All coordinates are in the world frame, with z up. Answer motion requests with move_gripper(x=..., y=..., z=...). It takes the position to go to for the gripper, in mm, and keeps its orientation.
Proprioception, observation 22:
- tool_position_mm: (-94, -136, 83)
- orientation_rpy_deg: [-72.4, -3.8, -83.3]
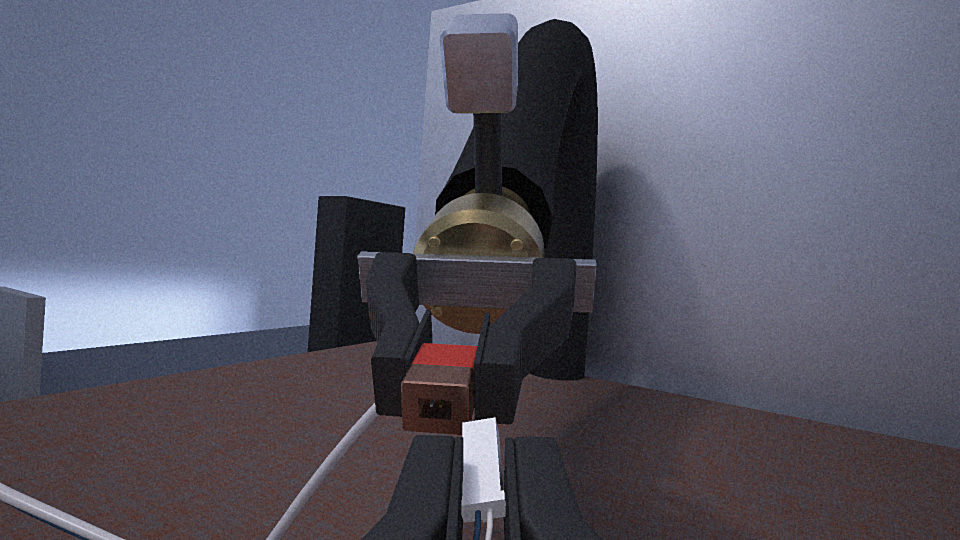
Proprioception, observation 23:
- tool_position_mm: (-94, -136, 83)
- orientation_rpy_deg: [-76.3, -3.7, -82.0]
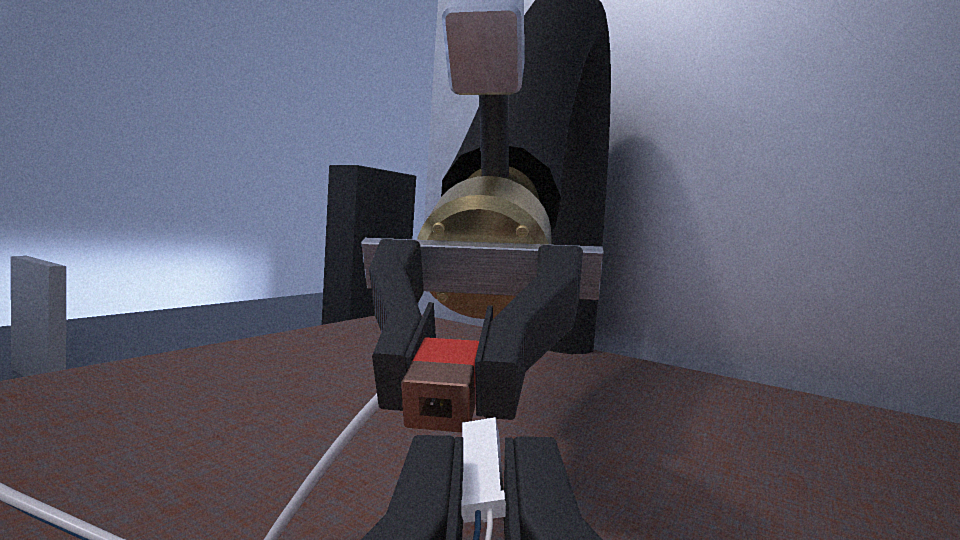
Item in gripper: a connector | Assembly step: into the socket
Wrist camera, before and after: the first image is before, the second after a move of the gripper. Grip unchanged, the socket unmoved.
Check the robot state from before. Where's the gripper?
(-94, -136, 83)
